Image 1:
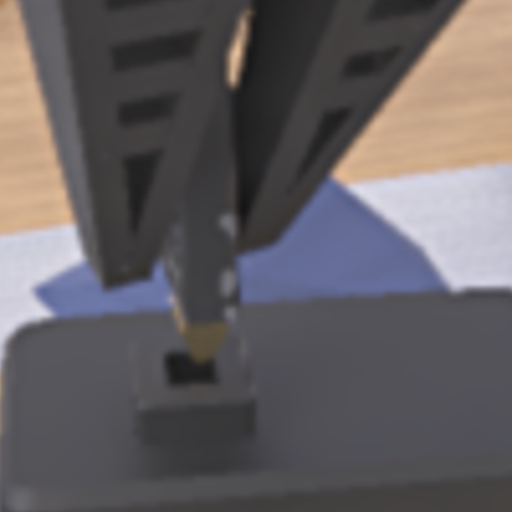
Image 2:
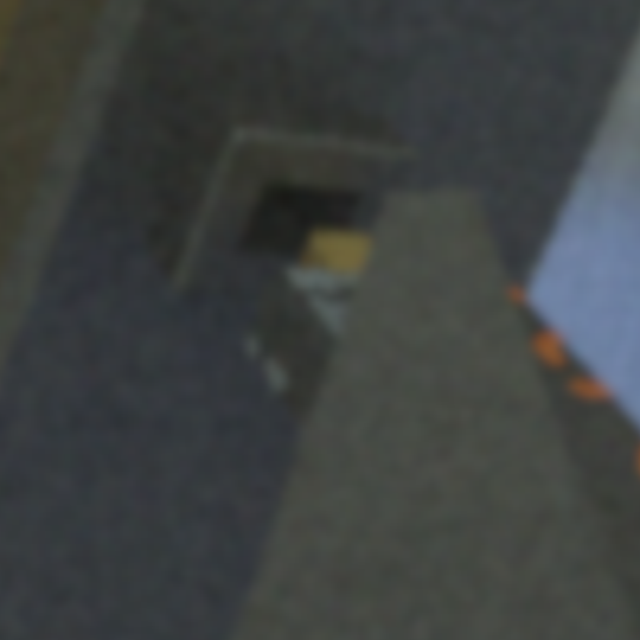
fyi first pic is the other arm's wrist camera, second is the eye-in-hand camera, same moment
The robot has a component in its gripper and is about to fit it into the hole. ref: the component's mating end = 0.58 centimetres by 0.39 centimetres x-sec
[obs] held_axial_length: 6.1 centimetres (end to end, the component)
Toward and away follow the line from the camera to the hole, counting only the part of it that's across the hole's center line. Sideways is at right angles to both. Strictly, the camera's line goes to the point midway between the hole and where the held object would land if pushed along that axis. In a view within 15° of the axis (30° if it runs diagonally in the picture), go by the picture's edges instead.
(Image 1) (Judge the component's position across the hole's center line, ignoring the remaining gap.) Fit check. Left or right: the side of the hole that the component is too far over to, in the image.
Right
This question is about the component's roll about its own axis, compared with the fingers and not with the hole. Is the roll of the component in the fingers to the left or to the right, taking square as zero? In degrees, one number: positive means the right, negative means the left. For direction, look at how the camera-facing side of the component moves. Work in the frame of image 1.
-20
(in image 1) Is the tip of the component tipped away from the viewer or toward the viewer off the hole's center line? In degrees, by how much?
0 degrees
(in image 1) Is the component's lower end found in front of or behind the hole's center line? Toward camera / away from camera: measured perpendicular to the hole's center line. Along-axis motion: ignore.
Behind
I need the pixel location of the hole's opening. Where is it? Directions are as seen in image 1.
(190, 367)
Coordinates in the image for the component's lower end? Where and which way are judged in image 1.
(201, 353)
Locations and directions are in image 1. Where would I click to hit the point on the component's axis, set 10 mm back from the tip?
(196, 248)
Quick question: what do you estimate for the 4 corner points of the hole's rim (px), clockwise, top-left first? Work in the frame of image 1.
(162, 352), (213, 348), (219, 382), (166, 387)
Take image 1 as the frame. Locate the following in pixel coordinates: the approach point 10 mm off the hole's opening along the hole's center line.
(184, 261)
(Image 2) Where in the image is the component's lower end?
(326, 245)
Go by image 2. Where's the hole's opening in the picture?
(299, 222)
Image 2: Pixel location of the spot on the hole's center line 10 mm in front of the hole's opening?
(382, 325)
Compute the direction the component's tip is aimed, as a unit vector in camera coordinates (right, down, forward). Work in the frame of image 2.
[-0.46, -0.40, 0.79]
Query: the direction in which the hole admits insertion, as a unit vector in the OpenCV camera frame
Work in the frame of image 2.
[-0.46, -0.40, 0.79]
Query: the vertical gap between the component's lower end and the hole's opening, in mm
0.1 mm
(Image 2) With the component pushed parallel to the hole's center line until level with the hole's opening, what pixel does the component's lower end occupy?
(325, 244)
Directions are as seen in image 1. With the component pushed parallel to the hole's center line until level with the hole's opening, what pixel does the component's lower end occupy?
(201, 355)
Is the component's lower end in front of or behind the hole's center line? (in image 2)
Behind
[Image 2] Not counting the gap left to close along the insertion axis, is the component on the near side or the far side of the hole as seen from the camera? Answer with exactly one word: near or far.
far
